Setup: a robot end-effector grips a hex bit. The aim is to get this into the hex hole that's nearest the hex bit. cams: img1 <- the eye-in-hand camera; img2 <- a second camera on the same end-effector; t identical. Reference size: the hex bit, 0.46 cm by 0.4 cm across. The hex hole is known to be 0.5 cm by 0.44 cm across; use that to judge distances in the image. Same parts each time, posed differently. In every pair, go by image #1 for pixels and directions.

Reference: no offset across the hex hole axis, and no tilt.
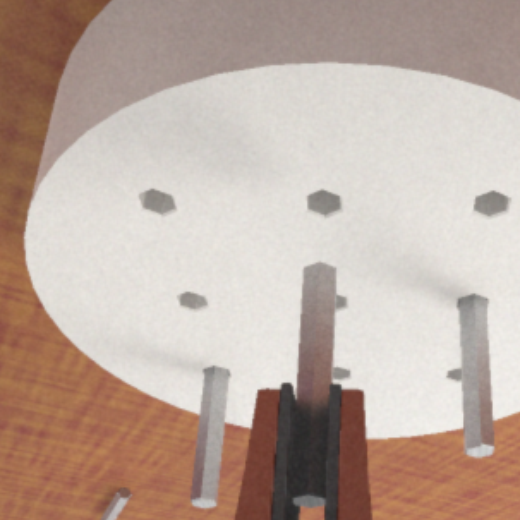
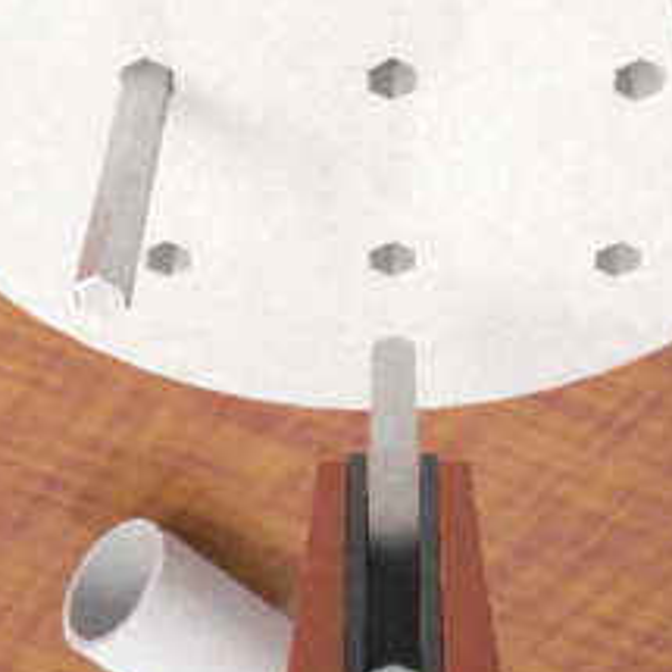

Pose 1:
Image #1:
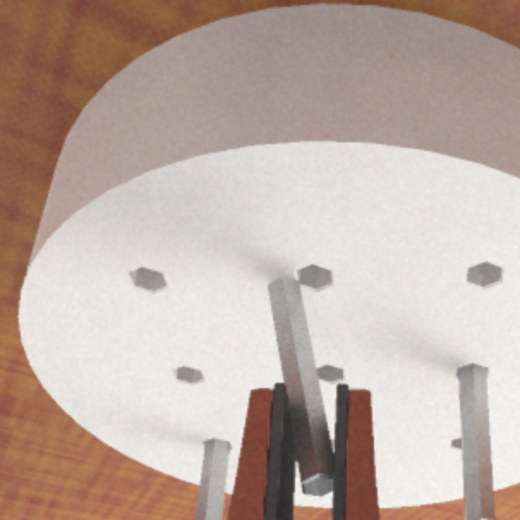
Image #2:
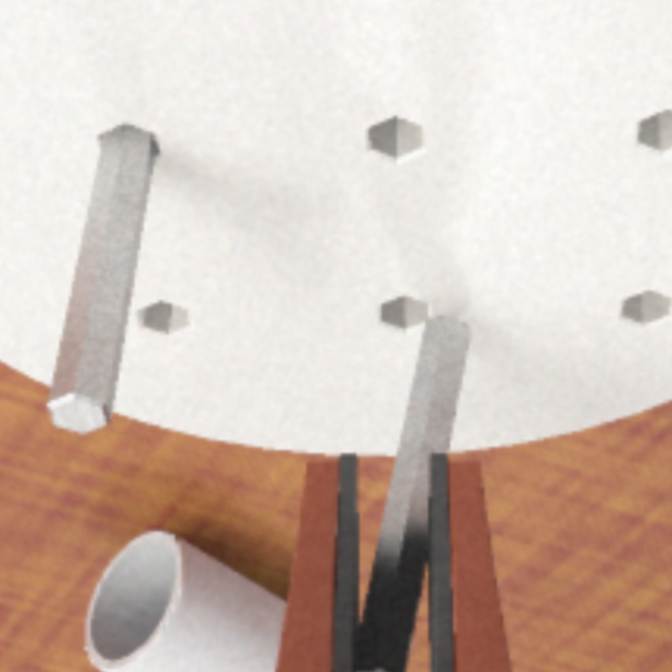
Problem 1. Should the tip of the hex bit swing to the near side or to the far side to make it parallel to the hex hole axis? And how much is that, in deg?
8° to the near side

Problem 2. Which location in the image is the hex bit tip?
(283, 287)
